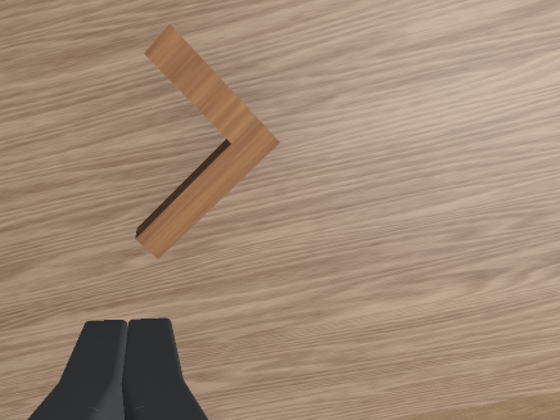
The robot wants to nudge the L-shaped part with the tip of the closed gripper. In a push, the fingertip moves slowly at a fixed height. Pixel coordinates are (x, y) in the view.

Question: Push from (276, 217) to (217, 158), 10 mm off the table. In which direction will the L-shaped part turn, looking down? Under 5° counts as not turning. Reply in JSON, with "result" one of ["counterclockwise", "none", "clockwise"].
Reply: {"result": "none"}
